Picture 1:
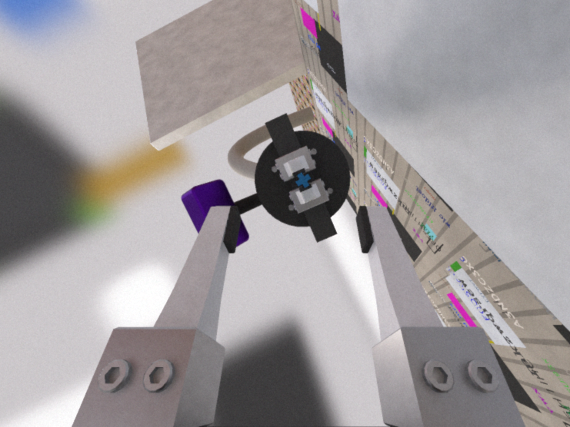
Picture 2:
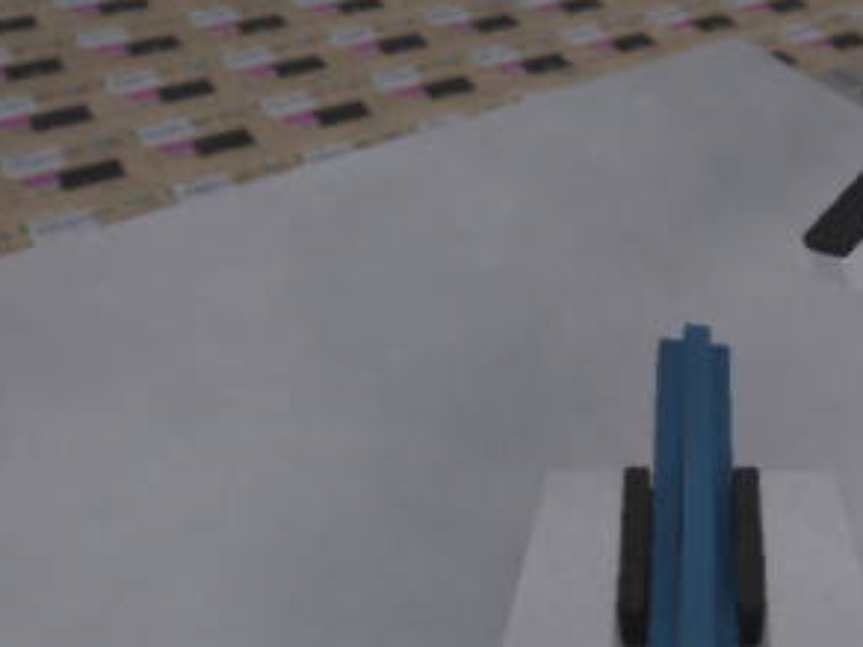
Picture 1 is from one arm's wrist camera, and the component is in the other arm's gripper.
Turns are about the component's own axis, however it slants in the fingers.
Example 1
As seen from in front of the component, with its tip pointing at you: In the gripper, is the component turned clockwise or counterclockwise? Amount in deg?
8 degrees counterclockwise
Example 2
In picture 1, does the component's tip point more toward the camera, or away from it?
Toward
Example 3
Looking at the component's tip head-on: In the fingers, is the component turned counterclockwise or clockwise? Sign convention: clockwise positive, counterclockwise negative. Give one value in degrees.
-8
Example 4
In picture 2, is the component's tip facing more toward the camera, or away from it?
Away
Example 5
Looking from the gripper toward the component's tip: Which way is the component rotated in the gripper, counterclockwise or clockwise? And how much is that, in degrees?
8 degrees clockwise
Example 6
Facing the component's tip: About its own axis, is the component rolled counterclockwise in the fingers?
Yes
